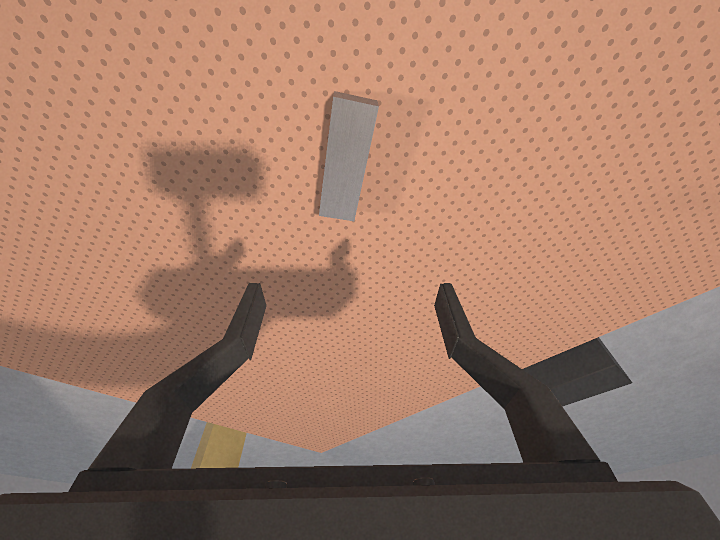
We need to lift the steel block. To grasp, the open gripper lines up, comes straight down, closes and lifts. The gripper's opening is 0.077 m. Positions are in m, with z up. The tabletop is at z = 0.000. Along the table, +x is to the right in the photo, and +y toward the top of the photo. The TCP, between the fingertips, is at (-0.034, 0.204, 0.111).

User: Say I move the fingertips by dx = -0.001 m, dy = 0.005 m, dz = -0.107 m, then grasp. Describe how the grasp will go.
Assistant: It's held firmly, and lifts cleanly.

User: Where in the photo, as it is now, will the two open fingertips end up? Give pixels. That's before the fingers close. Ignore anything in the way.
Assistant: (294, 178) and (404, 179)

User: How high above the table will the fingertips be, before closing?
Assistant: 0.004 m

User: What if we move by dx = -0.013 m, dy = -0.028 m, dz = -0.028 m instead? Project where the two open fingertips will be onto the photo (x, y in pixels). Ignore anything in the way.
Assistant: (262, 293) and (396, 293)

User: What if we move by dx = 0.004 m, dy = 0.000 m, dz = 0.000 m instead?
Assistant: (273, 294) and (446, 294)

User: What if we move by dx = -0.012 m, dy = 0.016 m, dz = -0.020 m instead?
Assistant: (238, 239) and (406, 240)

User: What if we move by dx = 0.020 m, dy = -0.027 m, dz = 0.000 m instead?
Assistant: (316, 331) and (467, 330)
